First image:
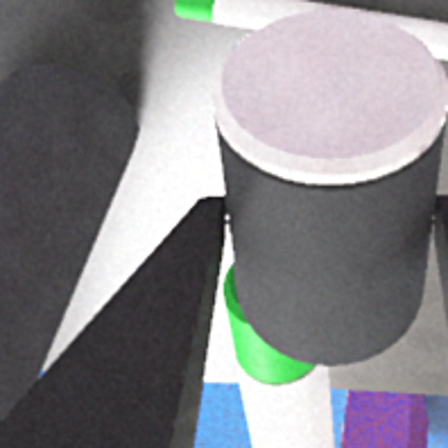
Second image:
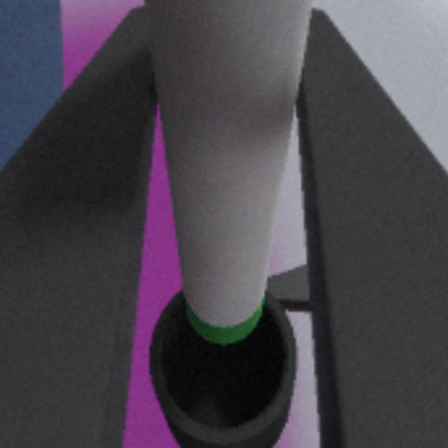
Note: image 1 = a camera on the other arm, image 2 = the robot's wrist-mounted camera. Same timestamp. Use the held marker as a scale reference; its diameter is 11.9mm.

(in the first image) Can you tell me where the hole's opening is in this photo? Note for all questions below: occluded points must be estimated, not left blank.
(330, 275)

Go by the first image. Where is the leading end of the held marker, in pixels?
(270, 277)

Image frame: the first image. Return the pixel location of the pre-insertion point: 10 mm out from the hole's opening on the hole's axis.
(330, 321)

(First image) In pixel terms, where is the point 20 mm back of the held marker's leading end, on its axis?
(283, 367)

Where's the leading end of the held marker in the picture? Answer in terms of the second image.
(223, 301)

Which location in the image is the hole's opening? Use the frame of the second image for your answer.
(223, 354)

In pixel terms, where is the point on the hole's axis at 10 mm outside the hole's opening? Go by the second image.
(221, 338)

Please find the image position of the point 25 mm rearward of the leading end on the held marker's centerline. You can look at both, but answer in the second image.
(224, 259)

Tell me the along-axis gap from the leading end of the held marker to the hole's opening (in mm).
0.4

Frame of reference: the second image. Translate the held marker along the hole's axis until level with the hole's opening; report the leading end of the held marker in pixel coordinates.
(224, 302)

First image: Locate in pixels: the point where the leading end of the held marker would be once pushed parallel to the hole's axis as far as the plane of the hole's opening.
(270, 275)

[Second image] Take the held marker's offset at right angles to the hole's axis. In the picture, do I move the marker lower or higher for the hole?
Move it lower in the picture.

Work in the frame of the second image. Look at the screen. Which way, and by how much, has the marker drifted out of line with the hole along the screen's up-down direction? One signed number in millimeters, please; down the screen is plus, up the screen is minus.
-7.1 mm

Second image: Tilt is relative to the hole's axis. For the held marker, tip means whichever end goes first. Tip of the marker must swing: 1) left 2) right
2

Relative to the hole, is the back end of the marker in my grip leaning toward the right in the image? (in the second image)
Yes

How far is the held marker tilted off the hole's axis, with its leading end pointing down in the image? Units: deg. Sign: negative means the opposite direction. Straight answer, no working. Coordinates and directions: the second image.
-2
